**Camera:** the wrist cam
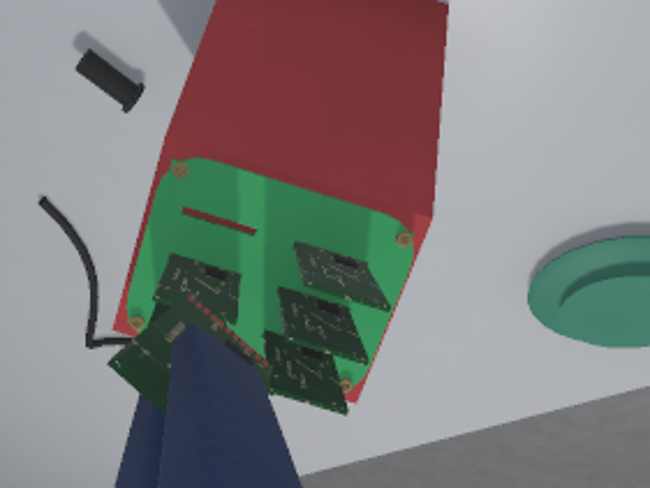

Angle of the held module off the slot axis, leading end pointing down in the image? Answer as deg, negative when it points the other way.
6
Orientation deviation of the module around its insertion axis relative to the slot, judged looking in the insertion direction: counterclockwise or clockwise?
clockwise
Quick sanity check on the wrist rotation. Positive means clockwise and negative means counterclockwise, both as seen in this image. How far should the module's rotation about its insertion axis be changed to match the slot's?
-22°
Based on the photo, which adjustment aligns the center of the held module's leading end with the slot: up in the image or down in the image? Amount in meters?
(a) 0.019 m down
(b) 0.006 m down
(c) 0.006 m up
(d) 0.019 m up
c
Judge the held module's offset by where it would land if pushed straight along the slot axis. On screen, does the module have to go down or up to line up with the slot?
Up
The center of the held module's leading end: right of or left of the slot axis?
Right
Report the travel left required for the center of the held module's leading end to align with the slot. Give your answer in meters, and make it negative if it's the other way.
0.006
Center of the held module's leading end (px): (228, 331)
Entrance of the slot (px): (219, 221)
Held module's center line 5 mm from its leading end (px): (224, 337)
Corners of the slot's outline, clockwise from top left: (183, 206), (256, 229), (254, 236), (181, 214)
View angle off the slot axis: 12°
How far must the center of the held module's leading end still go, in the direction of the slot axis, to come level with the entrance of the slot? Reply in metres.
Can't tell exactly when looking along the axis: about 0.068 to 0.092 m. A look from the side would help.
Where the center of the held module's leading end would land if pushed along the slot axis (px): (236, 239)
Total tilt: 10°
